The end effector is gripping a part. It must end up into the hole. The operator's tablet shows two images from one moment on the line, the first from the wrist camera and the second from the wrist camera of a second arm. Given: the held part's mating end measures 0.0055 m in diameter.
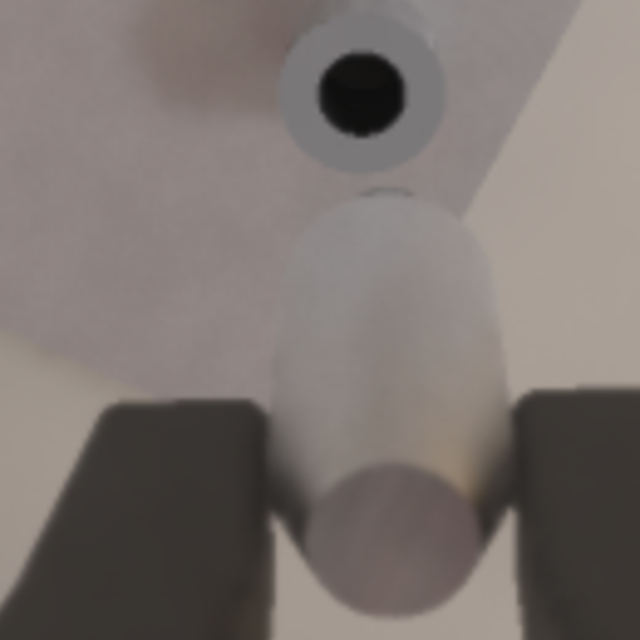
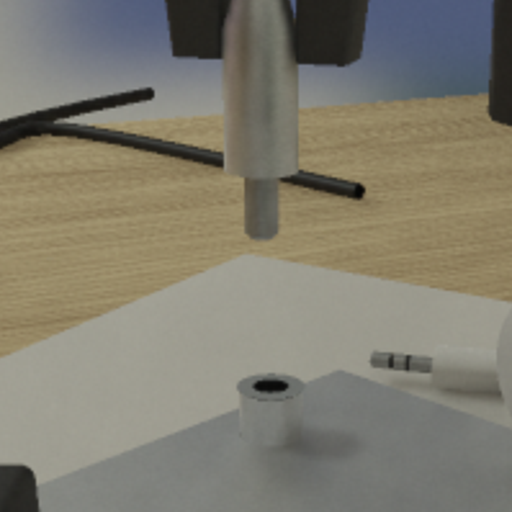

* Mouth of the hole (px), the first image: (362, 94)
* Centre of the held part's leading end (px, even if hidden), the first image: (386, 225)
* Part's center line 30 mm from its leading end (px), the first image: (391, 446)
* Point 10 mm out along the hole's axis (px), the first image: (361, 141)
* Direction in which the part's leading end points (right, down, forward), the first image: [-0.01, -0.34, 0.94]
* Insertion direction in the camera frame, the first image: [-0.01, -0.34, 0.94]
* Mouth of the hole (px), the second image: (270, 386)
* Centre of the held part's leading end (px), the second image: (261, 237)
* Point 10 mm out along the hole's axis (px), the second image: (270, 330)
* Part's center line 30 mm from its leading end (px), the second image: (260, 48)
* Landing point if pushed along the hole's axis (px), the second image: (262, 385)
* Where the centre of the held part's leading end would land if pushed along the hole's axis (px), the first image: (383, 94)
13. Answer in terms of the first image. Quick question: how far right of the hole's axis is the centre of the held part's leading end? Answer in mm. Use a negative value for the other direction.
+1.5
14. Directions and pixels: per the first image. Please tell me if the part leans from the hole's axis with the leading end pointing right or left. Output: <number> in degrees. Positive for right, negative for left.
0
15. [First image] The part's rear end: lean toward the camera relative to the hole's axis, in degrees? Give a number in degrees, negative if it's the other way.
0
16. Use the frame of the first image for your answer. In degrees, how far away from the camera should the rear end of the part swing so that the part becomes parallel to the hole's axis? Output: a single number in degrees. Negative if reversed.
0
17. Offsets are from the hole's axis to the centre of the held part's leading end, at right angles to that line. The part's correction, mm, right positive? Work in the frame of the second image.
1.4 mm
